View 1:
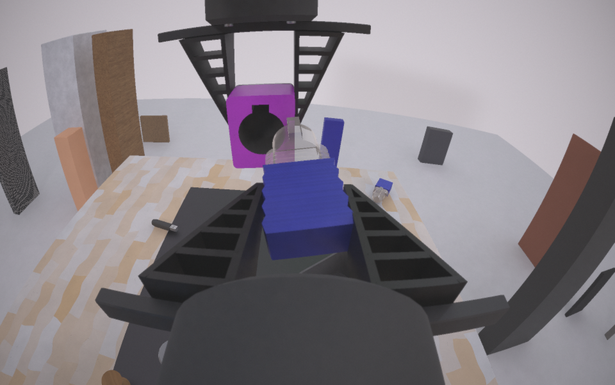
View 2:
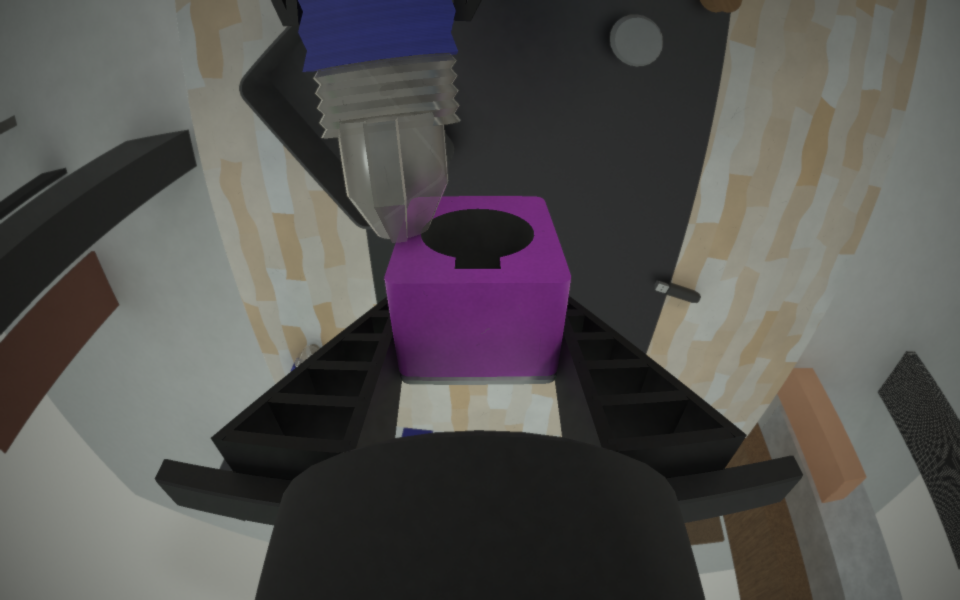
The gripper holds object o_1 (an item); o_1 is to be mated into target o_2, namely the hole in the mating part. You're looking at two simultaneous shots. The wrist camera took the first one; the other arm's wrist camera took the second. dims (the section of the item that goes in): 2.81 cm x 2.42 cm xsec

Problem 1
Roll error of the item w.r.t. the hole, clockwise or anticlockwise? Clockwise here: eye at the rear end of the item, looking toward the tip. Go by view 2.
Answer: Anticlockwise

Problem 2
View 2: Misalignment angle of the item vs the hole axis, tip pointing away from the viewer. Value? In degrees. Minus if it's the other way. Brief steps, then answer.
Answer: If it were straight, the item would be seen about 64° from end-on
It's seen about 70° from end-on
Its rear end leans 70 - 64 = 6° away from the viewer, so its tip points toward the viewer
Final answer: -6

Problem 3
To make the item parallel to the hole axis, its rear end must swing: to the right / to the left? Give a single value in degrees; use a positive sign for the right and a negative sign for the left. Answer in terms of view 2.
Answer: 2

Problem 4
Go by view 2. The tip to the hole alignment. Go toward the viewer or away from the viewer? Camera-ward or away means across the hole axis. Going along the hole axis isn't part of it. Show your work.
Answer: View 2: tip at (402, 228), hole at (477, 231)
View 1: tip at (293, 133), hole at (261, 133)
Let g be the gap along the axis, d the offset away from view 2's camera, and s the offset to the right in view 2
s ≈ -18.2 mm
In view 2 it looks 0.9 mm out along the axis: 0.9 g + 0.44 d + 0.04 s = 0.9
In view 1 it looks -3.2 mm out along the axis: 0.4 g + 0.87 d + 0.29 s = -3.2
Solving: g = 0.8 mm, d = 2.0 mm
Final answer: Toward
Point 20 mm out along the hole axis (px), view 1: (258, 148)
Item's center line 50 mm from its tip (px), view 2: (380, 21)
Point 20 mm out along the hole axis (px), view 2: (477, 152)
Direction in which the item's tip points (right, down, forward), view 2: [0.05, 0.86, 0.51]
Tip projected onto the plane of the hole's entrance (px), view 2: (403, 231)
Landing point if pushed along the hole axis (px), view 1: (293, 133)

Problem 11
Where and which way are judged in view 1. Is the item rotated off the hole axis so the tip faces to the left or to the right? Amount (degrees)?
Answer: Left, 3°
